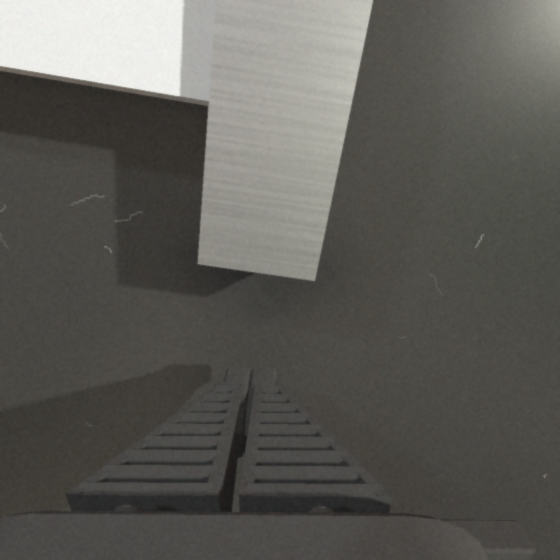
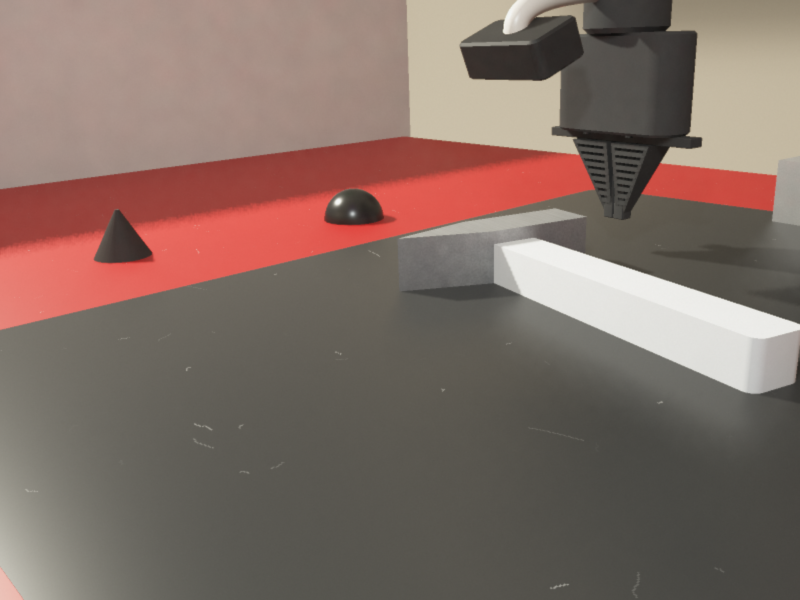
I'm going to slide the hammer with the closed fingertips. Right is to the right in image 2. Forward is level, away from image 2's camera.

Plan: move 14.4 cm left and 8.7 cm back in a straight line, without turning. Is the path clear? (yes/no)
no
